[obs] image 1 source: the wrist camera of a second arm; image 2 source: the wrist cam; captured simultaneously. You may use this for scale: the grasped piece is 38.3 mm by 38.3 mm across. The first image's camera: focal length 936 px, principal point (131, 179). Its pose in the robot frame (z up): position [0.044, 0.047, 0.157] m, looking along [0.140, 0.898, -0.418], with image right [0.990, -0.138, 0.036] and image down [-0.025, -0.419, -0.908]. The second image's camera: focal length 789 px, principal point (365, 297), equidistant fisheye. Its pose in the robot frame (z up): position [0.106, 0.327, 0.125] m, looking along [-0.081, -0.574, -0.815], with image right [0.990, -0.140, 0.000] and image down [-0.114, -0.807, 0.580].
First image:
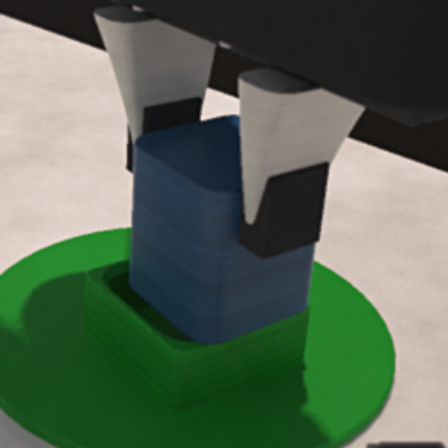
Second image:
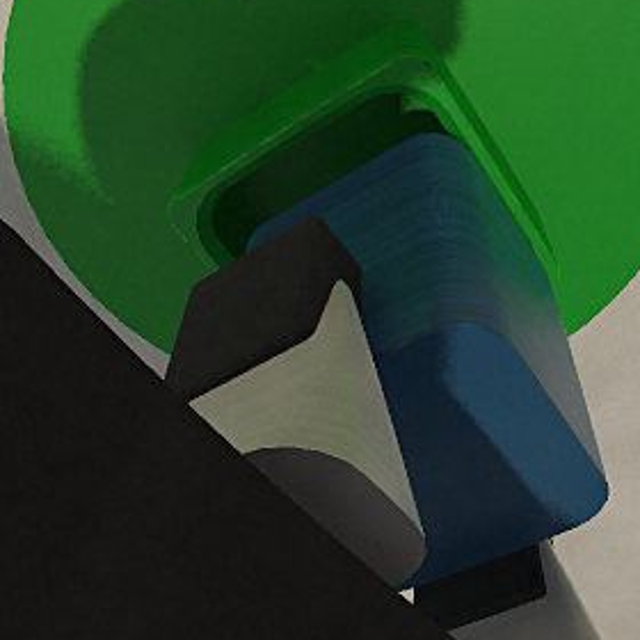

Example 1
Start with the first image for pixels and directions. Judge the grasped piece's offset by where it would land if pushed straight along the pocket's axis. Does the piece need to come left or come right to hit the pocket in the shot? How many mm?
Left, 5.7 mm
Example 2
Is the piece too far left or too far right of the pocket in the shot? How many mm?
Right, 5.7 mm
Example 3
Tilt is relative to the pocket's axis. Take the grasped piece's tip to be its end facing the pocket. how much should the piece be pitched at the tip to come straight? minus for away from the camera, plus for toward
+1.5°
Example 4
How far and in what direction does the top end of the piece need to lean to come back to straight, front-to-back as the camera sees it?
1.5° away from the camera
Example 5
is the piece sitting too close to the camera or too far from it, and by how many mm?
too close to the camera, 3.4 mm
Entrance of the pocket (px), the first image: (196, 287)
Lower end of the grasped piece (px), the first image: (217, 293)
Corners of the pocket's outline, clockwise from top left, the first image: (99, 273), (209, 240), (298, 301), (181, 343)
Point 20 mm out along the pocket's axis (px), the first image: (201, 222)
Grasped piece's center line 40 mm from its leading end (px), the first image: (228, 159)
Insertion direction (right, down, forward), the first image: [-0.04, 0.91, 0.42]
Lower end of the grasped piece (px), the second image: (402, 271)
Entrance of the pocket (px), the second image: (368, 247)
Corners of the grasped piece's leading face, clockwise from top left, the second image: (230, 242), (446, 115), (563, 300), (367, 394)
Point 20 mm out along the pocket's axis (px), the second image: (369, 326)
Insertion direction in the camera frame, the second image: [0.00, -0.58, 0.81]
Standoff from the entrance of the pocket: 0.8 mm
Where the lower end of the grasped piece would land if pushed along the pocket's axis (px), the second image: (402, 269)
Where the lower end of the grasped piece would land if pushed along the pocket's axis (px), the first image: (217, 295)
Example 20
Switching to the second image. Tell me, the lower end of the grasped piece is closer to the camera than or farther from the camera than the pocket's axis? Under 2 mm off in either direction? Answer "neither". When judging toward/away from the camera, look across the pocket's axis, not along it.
Farther
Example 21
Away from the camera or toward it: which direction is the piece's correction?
Toward the camera.
